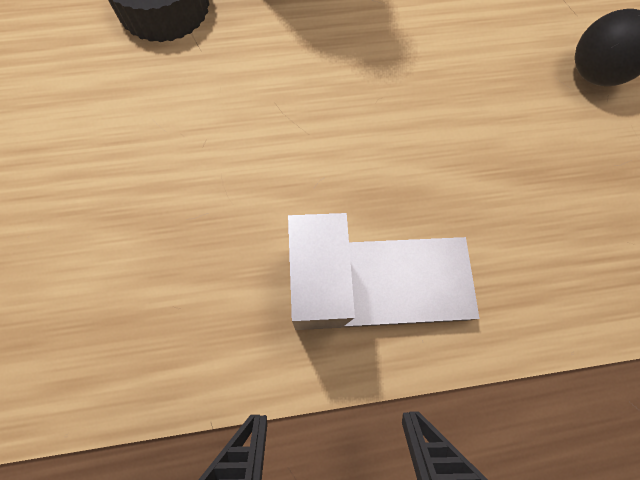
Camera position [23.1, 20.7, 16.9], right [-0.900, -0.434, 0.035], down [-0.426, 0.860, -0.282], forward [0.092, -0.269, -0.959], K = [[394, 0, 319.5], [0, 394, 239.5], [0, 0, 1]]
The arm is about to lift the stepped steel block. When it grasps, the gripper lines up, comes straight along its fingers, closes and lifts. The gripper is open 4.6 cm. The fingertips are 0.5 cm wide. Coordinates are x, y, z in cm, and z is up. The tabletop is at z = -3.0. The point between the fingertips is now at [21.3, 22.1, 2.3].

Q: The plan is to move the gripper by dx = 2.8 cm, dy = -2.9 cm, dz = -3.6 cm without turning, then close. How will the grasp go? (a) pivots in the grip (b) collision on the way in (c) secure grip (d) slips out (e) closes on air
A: c

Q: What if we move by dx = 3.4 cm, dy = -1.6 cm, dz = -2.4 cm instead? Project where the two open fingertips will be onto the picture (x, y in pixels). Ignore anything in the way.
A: [218, 336] and [329, 334]

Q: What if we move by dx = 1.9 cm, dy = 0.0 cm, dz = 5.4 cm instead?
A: [166, 416] and [381, 412]

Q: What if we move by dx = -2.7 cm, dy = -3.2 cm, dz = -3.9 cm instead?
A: [362, 363] and [463, 361]

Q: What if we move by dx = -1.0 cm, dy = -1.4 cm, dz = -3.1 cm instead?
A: [310, 386] and [419, 384]

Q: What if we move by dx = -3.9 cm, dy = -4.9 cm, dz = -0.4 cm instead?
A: [424, 339] and [545, 337]
